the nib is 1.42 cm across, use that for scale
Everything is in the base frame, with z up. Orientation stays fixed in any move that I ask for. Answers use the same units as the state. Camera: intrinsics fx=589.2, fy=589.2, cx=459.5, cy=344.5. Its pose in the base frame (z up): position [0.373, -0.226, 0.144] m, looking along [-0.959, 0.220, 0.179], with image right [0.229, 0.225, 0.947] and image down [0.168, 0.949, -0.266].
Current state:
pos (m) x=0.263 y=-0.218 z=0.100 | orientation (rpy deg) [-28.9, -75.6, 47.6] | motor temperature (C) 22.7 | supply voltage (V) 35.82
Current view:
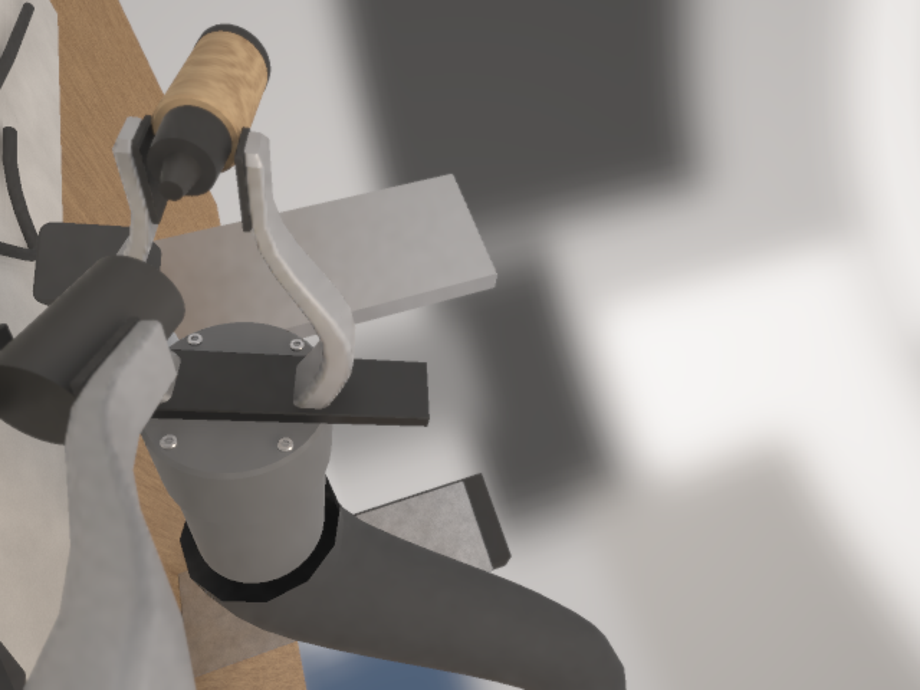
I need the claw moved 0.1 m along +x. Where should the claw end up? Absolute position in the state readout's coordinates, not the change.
x=0.363 y=-0.218 z=0.100
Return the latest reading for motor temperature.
22.7 C
